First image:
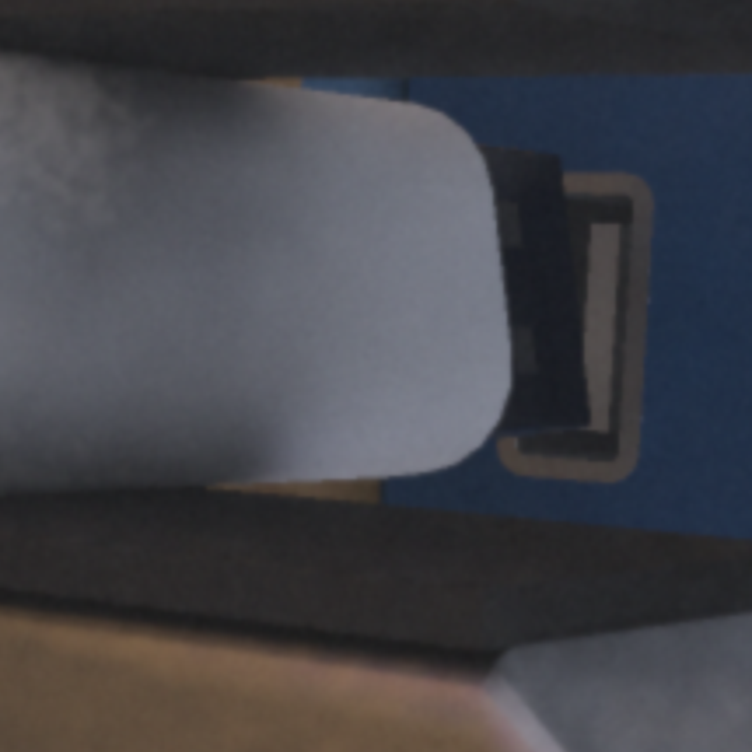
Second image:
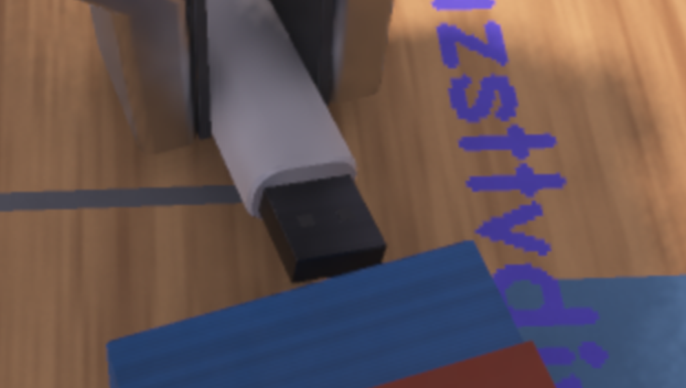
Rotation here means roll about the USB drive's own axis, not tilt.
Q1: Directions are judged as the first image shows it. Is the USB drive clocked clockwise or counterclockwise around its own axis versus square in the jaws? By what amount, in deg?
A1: Counterclockwise, 10.4°

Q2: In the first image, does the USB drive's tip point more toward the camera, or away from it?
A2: Away
